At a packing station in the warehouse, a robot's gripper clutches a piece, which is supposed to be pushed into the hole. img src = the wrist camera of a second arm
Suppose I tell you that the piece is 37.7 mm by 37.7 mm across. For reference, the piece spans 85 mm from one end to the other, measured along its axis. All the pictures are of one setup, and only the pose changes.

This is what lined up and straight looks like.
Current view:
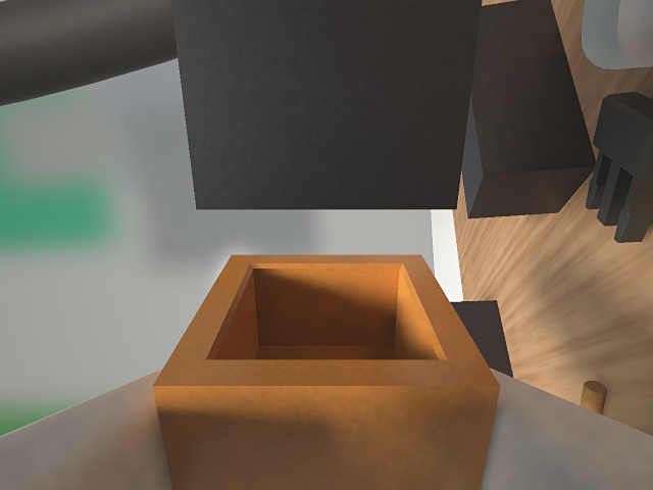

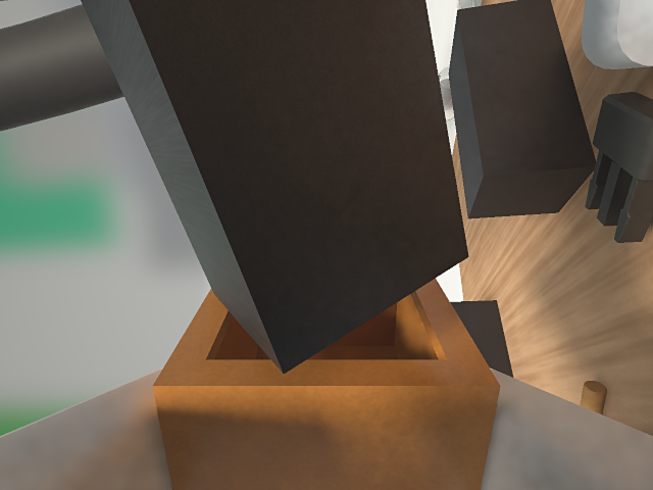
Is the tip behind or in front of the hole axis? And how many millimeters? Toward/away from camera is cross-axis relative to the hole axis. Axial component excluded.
3.6 mm in front

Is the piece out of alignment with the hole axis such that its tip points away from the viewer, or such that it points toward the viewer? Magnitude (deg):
1° away

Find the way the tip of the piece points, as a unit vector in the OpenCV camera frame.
[0.28, 0.89, 0.36]

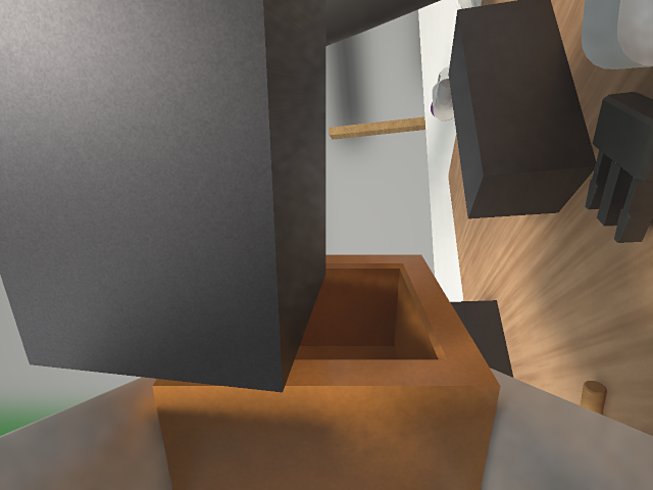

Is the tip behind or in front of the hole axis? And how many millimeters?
7.5 mm in front

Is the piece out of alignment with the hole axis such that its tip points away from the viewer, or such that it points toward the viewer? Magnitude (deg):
0°

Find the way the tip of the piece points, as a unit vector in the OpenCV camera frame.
[0.00, 0.94, 0.35]

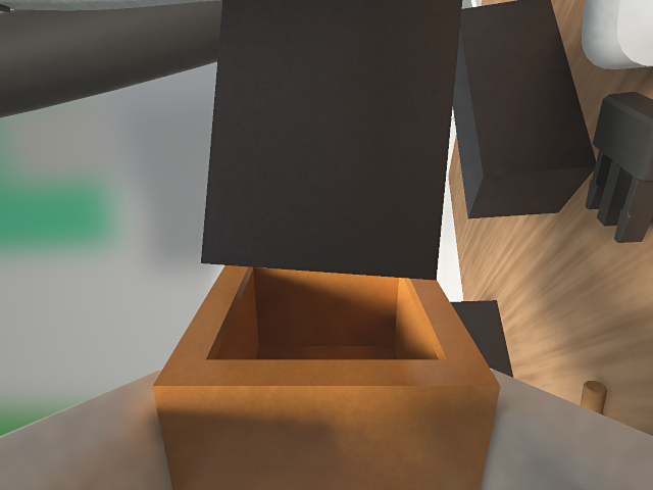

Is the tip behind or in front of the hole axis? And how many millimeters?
0.0 mm

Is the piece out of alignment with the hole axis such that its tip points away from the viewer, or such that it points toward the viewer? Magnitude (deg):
20° toward

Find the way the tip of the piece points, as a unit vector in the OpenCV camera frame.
[-0.09, 1.00, 0.02]

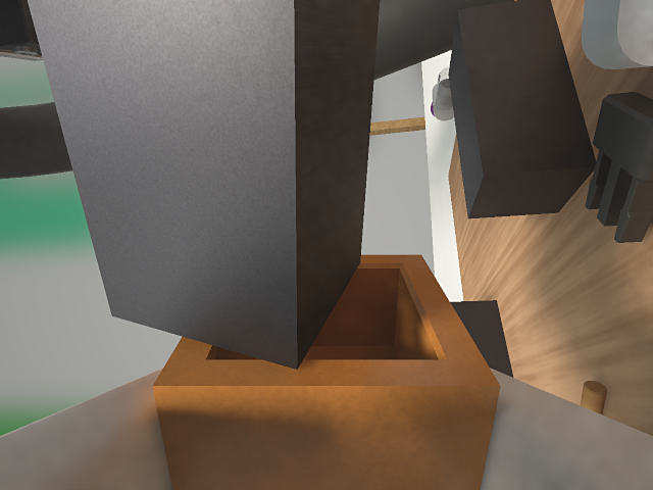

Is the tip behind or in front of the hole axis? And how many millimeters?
3.0 mm behind

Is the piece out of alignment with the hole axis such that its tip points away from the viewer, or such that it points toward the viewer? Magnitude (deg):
6° away

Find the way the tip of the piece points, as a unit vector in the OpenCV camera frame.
[-0.03, 0.89, 0.45]

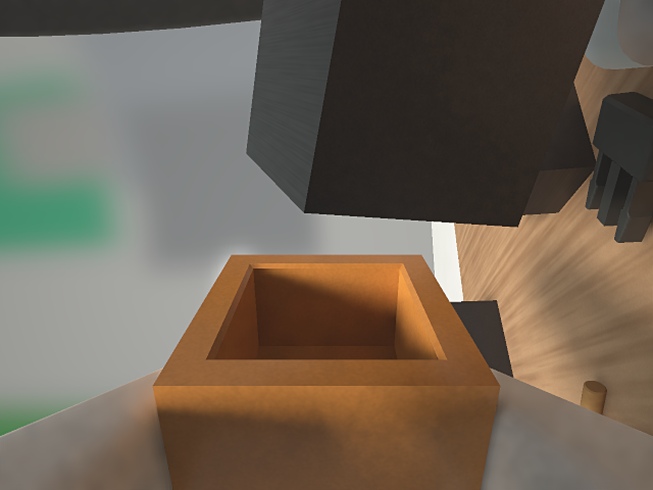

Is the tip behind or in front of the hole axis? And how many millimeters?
1.5 mm in front

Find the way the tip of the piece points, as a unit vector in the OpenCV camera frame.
[-0.19, 0.92, 0.35]

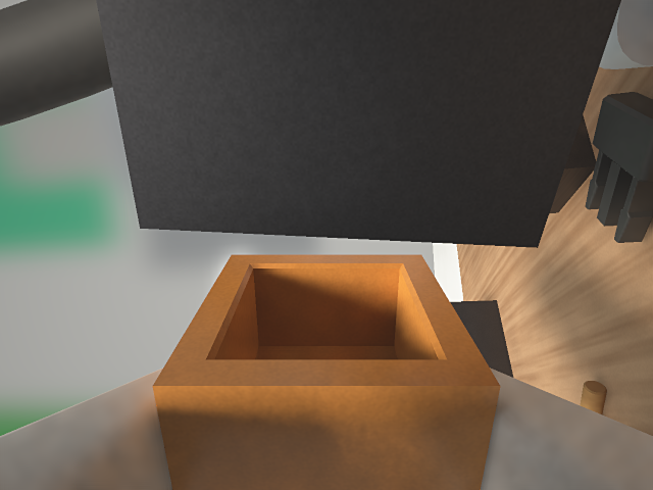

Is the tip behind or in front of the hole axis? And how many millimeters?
20.1 mm in front

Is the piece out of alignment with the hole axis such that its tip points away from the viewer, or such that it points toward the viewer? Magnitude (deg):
7° away

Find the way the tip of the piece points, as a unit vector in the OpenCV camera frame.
[-0.05, 0.88, 0.46]

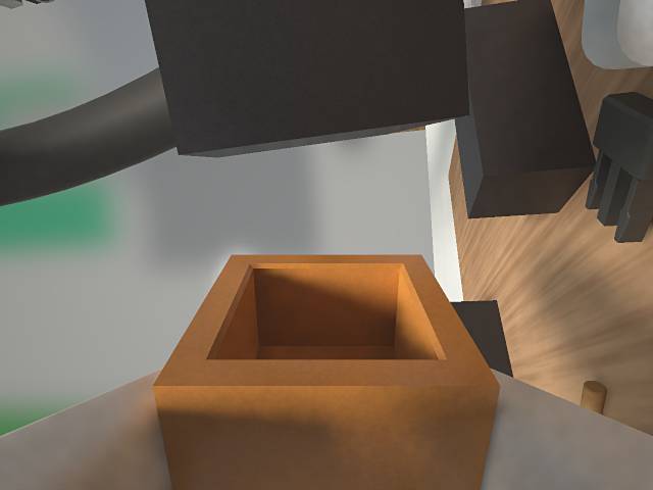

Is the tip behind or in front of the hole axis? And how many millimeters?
3.8 mm in front

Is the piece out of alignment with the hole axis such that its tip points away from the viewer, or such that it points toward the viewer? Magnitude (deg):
8° toward

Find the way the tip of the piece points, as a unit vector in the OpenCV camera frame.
[0.14, 0.96, 0.23]
